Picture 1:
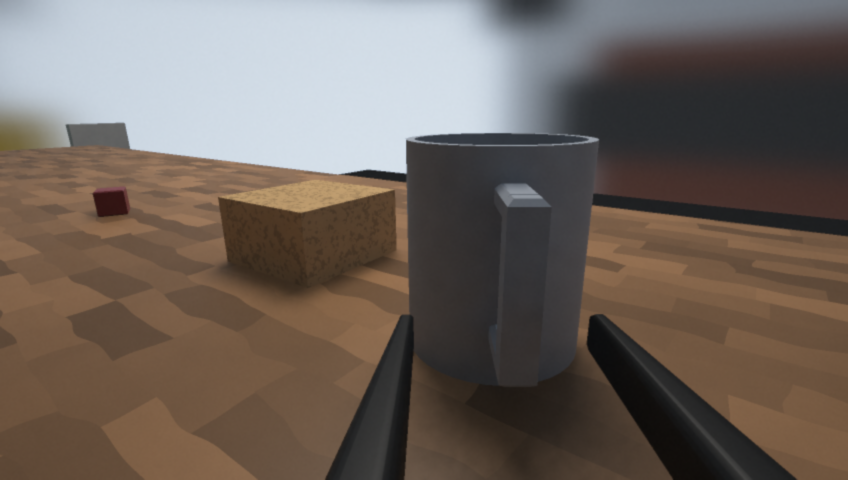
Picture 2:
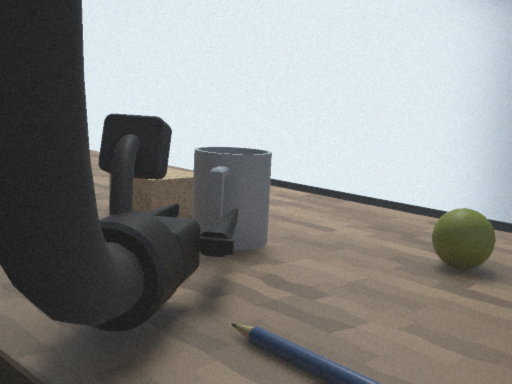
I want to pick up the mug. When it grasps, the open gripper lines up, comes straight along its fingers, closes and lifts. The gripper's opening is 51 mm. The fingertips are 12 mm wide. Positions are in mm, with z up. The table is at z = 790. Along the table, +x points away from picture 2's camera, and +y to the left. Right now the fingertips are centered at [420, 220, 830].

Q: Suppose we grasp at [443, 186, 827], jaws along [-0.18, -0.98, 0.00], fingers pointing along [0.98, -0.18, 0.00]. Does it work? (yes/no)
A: no
